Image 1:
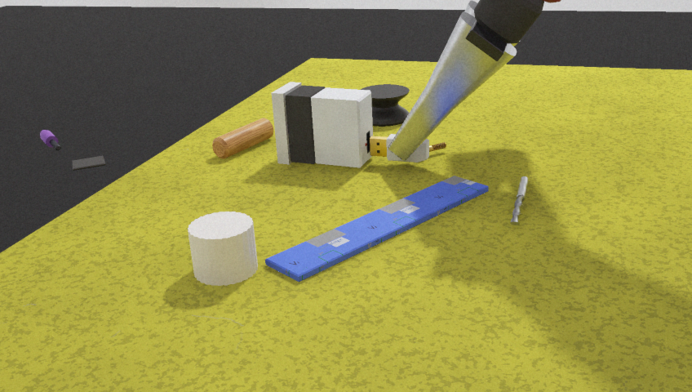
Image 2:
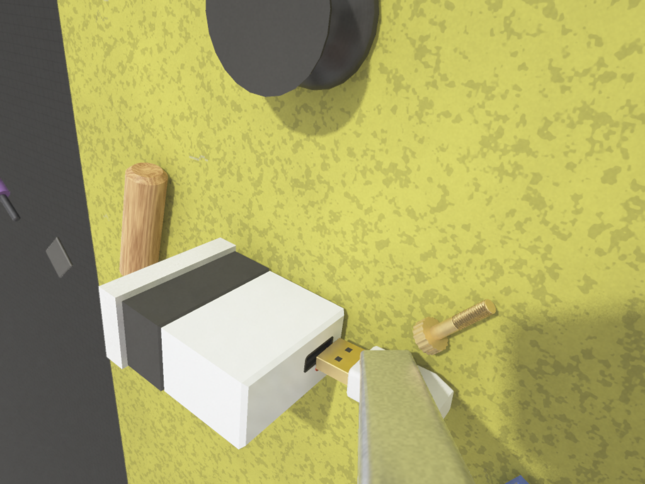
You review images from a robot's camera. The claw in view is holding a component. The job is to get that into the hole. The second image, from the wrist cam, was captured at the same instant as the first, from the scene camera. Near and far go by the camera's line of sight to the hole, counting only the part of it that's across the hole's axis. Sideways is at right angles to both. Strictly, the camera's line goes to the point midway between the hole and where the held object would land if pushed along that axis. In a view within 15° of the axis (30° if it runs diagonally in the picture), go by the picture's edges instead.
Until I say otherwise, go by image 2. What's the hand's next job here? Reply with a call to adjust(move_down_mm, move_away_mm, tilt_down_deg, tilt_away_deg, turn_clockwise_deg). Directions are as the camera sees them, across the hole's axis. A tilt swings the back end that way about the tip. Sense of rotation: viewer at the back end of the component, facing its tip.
adjust(1.7, -1.8, 3, 2, 1)
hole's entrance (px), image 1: [368, 141]
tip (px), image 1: [370, 145]
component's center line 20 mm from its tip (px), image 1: [400, 147]
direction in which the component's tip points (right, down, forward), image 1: [-0.94, -0.09, 0.32]
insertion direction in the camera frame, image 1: [-0.92, -0.11, 0.37]
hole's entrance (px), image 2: [318, 354]
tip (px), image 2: [327, 352]
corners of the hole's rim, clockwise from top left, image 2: [306, 357], [331, 338], [330, 350], [305, 370]
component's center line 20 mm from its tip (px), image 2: [385, 382]
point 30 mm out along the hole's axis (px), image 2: [407, 405]
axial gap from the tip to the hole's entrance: 0.14 cm
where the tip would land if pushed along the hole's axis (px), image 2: [323, 350]
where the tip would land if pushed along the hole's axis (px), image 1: [368, 145]
